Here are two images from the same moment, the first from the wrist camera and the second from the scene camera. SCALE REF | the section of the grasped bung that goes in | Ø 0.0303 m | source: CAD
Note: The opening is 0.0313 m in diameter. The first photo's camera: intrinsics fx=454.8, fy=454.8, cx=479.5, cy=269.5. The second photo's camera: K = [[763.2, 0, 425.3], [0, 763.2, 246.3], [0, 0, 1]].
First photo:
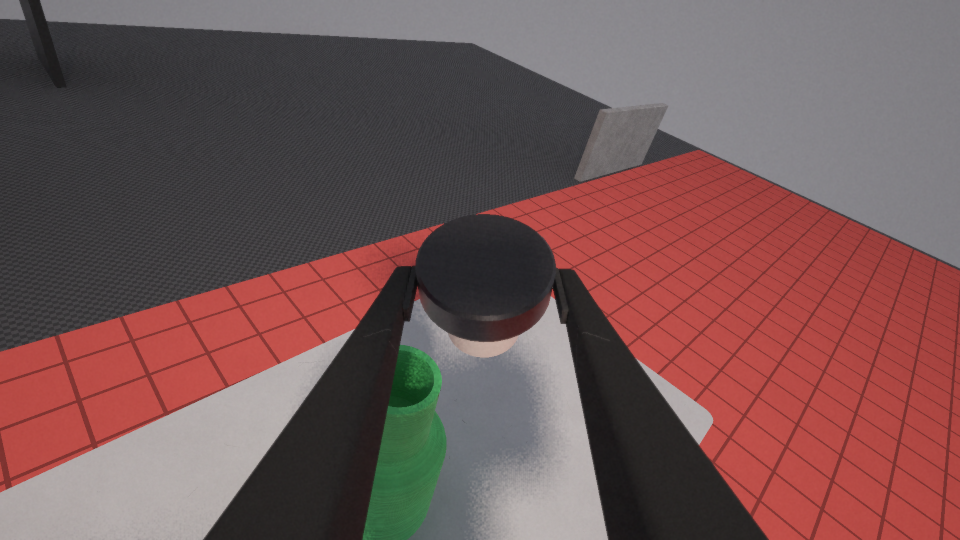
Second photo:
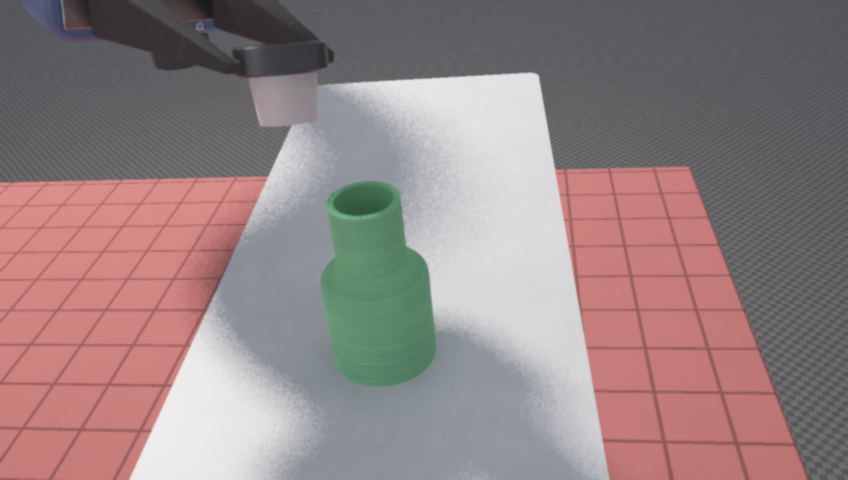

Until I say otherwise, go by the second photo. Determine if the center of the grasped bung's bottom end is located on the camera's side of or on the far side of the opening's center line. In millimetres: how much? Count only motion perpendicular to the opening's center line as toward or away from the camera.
Camera's side, 3.3 mm

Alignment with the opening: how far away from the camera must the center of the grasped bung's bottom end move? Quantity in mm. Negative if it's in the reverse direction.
3.3
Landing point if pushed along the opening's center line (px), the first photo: (457, 407)
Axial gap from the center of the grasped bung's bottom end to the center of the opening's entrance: 49.1 mm

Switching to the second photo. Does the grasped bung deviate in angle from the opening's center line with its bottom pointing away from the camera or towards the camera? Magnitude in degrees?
Towards, 17°

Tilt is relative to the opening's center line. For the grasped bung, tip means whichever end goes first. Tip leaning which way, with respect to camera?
Toward the camera.
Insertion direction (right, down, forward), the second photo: [0.08, 0.82, 0.56]
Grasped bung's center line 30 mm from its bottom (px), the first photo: (485, 271)
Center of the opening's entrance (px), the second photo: (363, 199)
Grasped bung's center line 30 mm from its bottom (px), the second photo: (280, 56)
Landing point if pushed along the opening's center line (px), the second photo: (306, 212)
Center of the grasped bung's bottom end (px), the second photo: (288, 122)
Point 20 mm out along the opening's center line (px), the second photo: (358, 164)
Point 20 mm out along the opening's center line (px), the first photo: (404, 345)

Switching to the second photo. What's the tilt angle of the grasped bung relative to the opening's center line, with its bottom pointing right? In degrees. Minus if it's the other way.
-3

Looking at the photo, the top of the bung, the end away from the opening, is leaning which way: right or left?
right
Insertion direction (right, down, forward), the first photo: [-0.22, 0.78, 0.58]
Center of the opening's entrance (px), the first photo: (398, 376)
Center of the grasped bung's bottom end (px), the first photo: (483, 324)

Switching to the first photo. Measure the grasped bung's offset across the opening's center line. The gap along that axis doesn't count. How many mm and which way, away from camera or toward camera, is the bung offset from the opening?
9.0 mm toward the camera.

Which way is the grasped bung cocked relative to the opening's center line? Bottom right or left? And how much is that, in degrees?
Right, 10°

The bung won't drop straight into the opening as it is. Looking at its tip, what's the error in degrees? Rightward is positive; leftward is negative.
+10°
